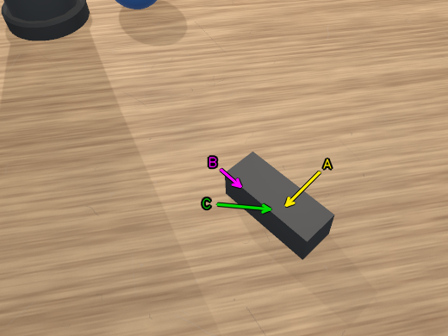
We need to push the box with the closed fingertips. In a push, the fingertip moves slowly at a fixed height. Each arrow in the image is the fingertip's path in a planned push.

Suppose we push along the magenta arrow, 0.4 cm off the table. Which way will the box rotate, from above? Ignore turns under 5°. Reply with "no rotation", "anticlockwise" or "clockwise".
no rotation
